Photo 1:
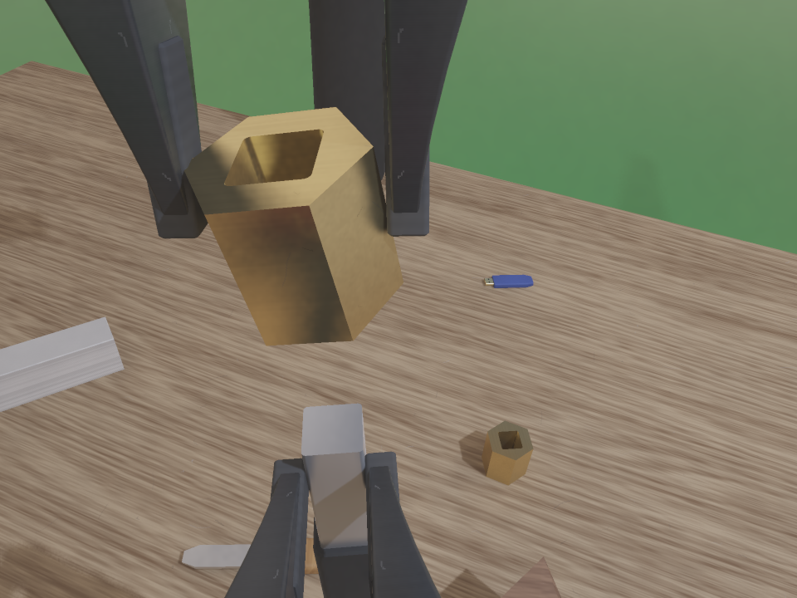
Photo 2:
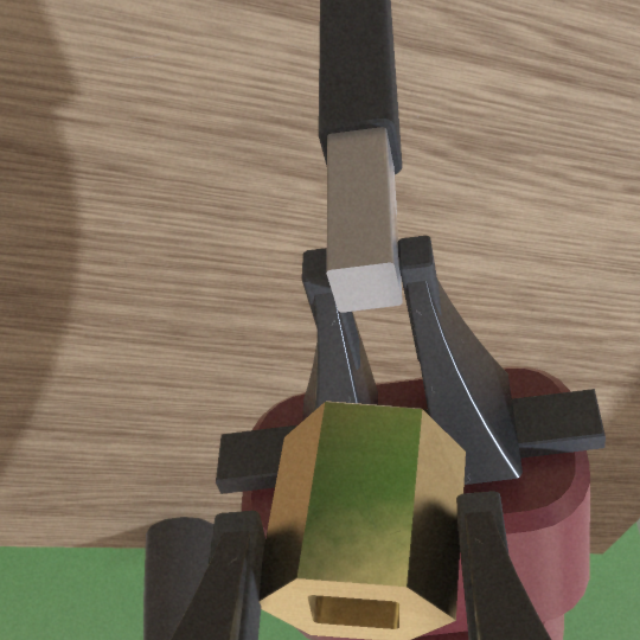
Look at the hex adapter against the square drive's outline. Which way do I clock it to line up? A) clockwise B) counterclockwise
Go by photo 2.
B
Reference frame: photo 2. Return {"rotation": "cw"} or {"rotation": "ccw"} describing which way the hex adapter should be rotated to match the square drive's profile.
{"rotation": "ccw"}
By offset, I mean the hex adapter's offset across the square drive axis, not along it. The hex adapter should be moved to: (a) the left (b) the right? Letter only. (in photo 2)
a
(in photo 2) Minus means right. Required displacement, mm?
1 mm
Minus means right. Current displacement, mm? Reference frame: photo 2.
-1 mm
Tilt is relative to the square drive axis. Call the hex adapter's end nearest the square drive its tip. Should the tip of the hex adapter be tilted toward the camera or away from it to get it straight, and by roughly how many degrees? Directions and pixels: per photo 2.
Away from the camera, 3.8°
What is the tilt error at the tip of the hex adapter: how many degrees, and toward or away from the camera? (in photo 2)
3.8° toward the camera
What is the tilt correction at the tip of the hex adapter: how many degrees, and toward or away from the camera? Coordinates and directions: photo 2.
3.8° away from the camera
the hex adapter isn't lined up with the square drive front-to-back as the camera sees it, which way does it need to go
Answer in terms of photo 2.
back, away from the camera
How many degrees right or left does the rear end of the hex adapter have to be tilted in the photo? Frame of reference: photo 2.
7.9° right.
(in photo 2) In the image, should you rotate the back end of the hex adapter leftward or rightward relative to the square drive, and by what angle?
Rightward, 7.9°
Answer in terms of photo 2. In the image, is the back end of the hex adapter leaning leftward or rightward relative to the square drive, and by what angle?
Leftward, 7.9°
